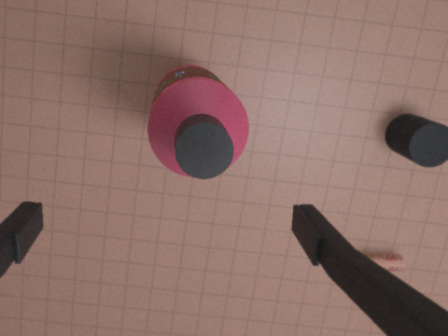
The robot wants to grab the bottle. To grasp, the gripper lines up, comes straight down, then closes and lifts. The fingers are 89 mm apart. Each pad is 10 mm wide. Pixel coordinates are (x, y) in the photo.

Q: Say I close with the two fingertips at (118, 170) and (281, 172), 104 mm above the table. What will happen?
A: It slips out as the fingers close.
